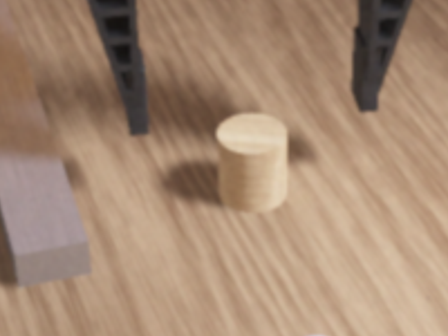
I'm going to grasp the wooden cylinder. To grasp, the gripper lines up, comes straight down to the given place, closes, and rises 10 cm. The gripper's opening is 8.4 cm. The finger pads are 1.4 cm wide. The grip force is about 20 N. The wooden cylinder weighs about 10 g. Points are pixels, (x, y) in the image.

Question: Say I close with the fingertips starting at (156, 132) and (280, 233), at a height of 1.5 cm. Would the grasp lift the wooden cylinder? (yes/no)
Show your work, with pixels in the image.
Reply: Way in: clear.
The fingers overlap it by 1.5 cm from their tips.
They meet a corner or a slope.
That's too steep for friction to hold.
Answer: no
